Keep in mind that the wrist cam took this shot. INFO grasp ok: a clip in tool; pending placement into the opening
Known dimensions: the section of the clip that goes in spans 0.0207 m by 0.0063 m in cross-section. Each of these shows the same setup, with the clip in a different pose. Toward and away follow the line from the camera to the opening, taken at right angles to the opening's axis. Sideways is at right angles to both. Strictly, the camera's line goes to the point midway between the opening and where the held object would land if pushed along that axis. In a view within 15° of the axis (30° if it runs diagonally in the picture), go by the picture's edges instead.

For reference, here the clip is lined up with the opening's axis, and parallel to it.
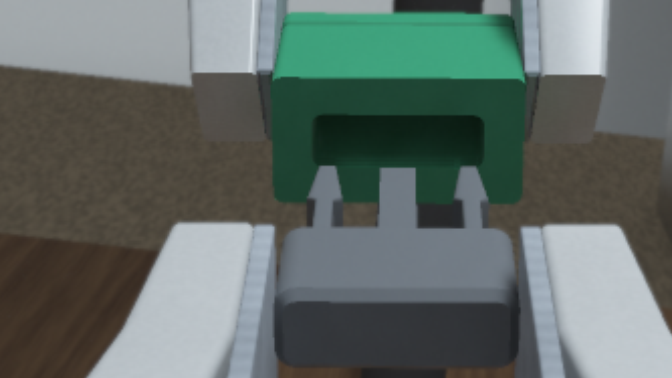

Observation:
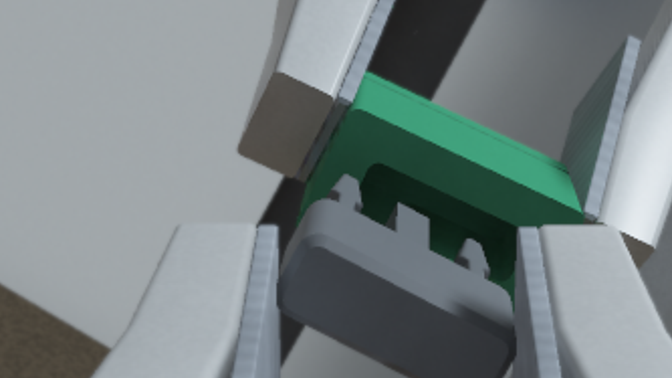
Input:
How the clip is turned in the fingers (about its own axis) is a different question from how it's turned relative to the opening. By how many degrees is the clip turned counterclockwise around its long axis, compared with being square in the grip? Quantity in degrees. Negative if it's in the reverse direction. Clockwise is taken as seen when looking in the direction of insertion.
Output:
-28
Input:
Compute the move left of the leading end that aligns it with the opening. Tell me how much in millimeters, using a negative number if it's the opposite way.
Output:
-5
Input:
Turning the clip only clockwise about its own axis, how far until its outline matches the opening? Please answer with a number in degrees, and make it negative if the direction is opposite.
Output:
-3
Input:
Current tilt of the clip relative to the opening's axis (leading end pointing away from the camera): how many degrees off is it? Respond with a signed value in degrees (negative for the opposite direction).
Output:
0
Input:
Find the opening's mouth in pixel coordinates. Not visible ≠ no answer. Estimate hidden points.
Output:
[439, 222]
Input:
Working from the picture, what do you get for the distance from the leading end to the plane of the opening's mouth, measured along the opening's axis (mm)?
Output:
6

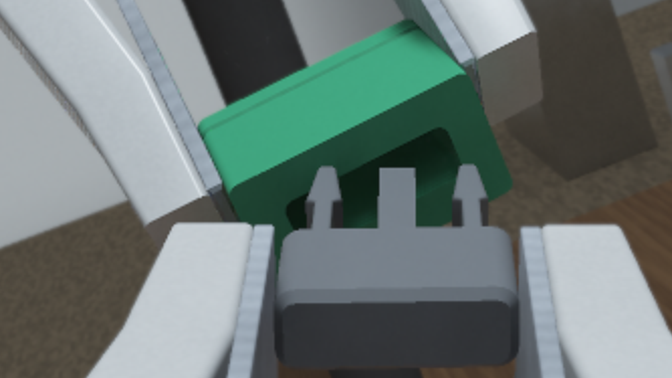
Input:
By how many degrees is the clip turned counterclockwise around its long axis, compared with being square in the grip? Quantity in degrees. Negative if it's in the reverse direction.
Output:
1
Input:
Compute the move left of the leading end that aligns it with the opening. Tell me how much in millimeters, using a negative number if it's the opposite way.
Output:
2
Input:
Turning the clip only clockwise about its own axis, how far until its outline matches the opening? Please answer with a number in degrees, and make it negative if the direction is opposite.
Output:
-21
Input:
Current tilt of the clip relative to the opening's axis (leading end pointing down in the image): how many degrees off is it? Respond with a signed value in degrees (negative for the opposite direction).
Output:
-3
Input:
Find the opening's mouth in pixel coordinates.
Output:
[375, 189]
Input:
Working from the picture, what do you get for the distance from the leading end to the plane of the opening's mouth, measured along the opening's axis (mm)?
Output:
3

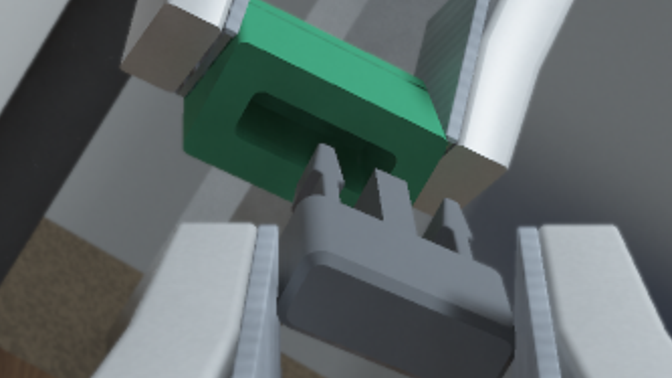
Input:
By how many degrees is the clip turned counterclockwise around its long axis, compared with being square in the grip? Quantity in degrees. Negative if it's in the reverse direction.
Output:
-27
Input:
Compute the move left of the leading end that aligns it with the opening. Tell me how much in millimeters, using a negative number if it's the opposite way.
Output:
6
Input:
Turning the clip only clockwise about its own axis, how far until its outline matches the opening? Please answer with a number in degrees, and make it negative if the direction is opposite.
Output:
2
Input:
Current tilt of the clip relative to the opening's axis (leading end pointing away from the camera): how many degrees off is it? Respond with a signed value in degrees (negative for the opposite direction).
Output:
-1
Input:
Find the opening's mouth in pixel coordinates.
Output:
[316, 145]
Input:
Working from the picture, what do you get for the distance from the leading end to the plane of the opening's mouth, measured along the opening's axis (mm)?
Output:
25

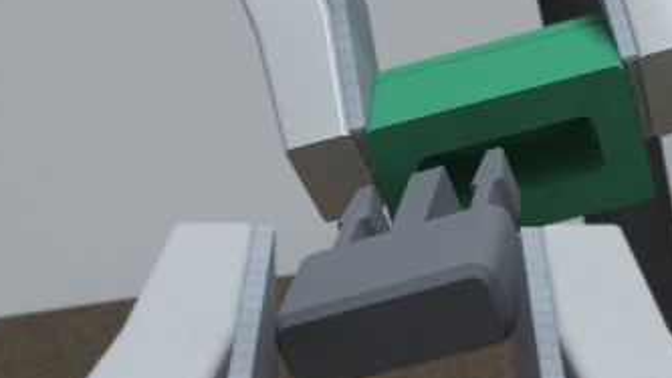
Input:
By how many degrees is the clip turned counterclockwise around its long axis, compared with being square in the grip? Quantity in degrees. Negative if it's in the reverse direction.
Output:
23
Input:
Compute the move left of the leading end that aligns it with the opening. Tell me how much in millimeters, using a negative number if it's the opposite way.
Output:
-9
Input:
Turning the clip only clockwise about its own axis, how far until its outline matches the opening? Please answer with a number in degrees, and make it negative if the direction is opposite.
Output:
6
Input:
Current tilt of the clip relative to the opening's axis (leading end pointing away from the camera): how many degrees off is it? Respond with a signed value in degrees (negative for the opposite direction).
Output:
-5
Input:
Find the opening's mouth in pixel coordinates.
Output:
[510, 164]
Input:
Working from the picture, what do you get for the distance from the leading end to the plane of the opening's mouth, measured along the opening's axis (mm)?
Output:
3

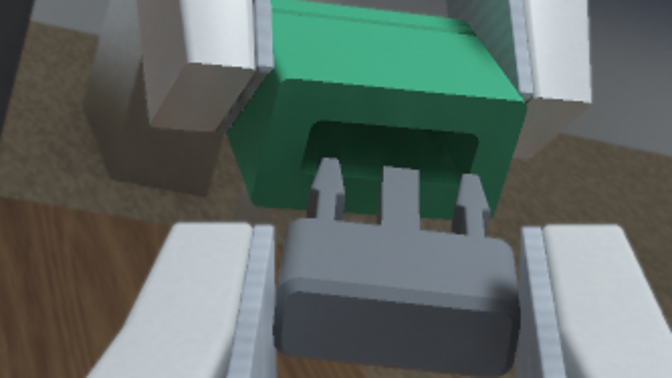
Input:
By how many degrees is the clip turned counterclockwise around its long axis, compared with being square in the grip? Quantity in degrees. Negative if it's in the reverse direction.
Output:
-7
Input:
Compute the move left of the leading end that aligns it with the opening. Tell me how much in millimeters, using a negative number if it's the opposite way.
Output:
-1
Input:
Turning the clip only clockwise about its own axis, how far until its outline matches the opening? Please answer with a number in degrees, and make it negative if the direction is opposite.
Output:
7
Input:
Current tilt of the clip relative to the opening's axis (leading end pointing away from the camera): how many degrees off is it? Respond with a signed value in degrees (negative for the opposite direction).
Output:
12
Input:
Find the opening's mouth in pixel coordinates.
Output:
[391, 153]
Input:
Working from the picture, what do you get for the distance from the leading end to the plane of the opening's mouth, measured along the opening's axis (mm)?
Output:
5

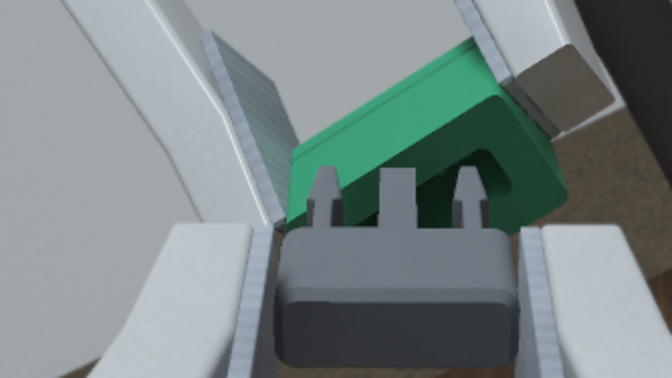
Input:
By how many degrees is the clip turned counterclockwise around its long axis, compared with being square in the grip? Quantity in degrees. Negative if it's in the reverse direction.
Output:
0
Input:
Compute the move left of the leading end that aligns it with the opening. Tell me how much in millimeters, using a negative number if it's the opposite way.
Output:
-3
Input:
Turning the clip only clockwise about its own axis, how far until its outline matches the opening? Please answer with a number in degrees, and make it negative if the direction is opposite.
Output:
-34
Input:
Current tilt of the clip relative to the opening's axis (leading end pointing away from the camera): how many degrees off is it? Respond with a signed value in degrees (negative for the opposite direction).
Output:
-2
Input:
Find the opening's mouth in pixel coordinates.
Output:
[427, 212]
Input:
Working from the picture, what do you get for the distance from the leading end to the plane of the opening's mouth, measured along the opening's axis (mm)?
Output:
8

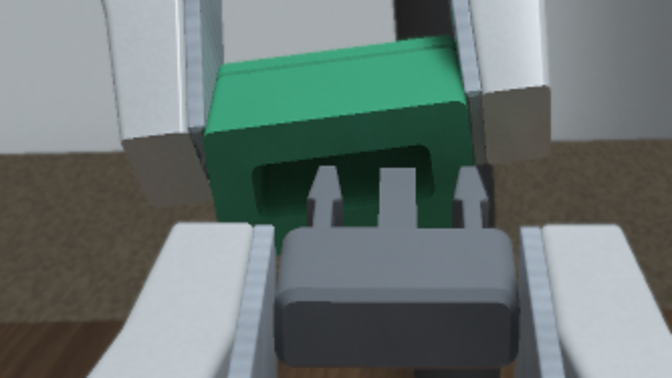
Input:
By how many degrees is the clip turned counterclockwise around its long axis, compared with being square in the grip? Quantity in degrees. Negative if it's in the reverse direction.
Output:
0
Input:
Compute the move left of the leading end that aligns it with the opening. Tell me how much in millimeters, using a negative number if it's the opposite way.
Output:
6
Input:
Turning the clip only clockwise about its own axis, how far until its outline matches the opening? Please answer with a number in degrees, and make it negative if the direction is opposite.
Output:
-8
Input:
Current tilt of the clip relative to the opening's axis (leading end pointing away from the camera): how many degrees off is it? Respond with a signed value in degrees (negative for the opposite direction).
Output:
-1
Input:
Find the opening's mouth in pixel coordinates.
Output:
[343, 182]
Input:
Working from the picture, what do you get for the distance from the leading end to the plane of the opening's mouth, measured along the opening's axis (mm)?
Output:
4
